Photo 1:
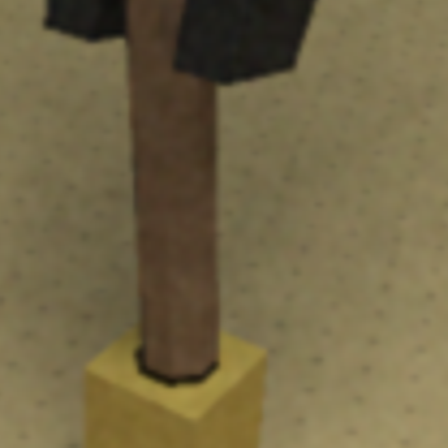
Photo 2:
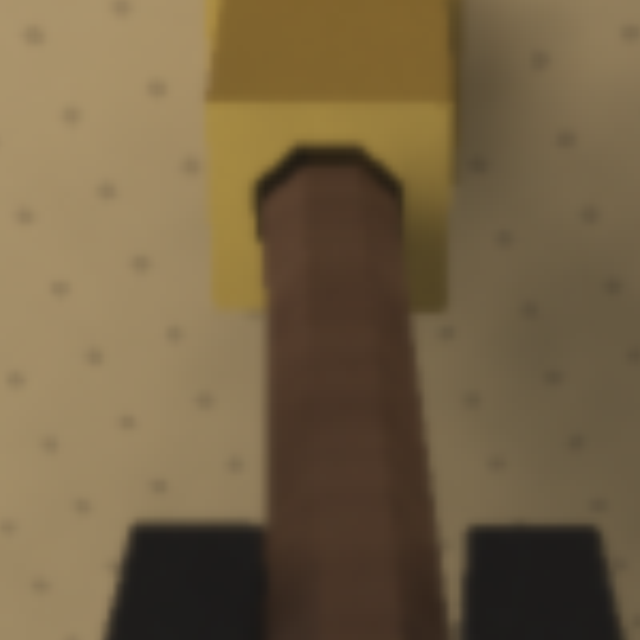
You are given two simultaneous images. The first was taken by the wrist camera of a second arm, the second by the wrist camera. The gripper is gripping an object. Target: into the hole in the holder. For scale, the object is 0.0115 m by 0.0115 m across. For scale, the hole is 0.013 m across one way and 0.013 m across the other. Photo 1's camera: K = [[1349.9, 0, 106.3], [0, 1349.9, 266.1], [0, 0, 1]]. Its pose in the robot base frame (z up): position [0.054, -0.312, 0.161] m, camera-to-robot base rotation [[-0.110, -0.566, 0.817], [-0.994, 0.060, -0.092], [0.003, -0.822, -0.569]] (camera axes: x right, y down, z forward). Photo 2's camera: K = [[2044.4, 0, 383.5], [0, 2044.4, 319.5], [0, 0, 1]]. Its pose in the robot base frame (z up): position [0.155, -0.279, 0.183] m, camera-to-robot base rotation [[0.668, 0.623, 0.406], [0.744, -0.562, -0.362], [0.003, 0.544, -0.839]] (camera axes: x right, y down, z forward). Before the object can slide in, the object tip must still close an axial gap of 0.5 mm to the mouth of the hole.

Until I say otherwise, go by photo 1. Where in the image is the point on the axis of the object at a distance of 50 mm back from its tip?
[171, 63]
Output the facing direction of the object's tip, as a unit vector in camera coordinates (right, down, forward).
[0.06, 0.82, 0.56]
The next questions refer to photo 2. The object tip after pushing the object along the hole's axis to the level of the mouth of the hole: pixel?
[330, 222]
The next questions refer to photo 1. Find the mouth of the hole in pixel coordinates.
[176, 359]
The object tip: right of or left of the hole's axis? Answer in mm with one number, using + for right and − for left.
0.5
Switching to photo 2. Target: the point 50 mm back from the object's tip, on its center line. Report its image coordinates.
[353, 587]
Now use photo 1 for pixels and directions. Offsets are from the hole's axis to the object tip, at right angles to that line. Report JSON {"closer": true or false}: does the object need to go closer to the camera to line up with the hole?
{"closer": true}
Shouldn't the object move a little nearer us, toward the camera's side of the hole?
Yes
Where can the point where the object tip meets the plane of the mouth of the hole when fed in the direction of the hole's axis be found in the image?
[180, 355]
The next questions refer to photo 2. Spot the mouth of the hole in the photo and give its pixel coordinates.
[329, 210]
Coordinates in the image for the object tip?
[330, 225]
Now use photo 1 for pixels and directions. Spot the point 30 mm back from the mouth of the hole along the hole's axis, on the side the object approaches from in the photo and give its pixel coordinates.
[183, 196]
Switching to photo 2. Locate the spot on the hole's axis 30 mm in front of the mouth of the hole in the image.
[321, 411]
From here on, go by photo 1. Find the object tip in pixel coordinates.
[180, 353]
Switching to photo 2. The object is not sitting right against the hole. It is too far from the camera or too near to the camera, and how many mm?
Too far from the camera, by 1.1 mm.
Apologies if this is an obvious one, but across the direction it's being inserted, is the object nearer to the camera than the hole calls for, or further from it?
further
